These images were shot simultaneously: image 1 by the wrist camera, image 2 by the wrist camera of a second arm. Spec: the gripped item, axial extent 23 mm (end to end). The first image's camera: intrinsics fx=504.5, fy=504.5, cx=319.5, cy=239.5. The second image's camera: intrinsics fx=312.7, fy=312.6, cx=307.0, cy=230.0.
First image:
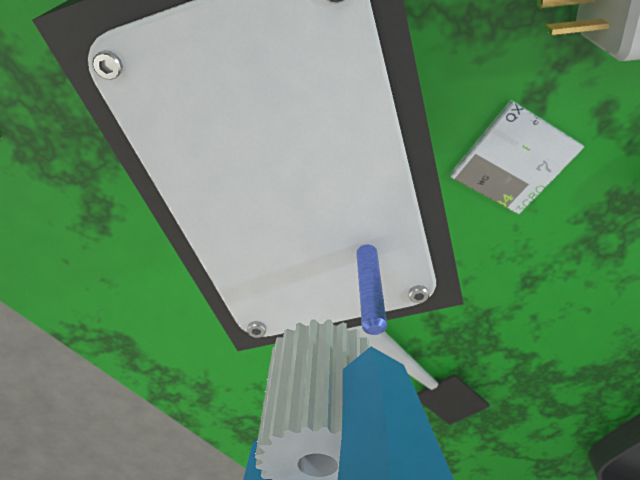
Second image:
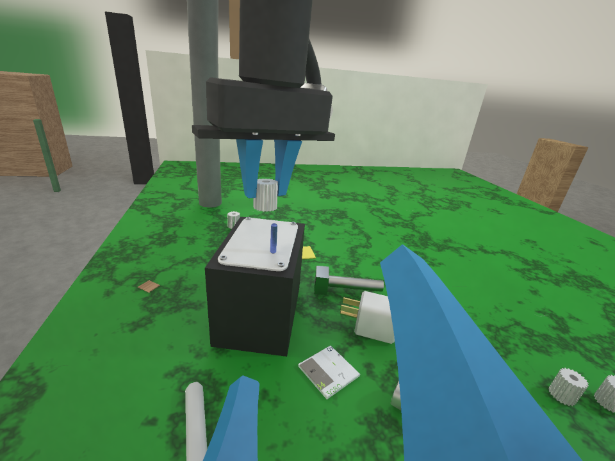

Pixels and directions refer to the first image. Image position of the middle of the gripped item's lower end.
[323, 356]
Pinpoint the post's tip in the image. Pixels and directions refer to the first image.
[374, 330]
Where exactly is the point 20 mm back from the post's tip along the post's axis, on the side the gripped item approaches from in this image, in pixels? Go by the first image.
[383, 410]
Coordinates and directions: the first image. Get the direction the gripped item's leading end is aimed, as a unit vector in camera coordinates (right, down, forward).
[0.04, -0.56, 0.82]
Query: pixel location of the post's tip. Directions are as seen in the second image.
[274, 224]
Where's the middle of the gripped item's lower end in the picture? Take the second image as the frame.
[265, 207]
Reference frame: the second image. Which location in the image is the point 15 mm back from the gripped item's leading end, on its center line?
[265, 190]
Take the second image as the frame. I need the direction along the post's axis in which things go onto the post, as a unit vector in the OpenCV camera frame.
[-0.08, 0.89, 0.44]
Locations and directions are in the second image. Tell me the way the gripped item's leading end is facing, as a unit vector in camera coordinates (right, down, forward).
[-0.07, 0.92, 0.39]
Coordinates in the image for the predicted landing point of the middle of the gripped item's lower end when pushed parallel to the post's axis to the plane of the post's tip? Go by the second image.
[265, 219]
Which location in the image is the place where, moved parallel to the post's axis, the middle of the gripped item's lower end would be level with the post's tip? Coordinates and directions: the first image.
[323, 316]
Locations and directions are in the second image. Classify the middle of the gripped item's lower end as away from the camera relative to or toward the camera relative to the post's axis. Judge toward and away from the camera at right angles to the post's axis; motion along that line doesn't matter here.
away
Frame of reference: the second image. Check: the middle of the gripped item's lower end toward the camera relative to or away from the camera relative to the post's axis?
away
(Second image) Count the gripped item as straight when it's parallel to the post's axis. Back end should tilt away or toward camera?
toward
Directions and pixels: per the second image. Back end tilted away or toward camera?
away
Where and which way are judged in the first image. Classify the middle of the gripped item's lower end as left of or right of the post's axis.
left
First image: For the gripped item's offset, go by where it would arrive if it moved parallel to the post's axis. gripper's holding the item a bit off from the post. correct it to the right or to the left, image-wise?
to the right
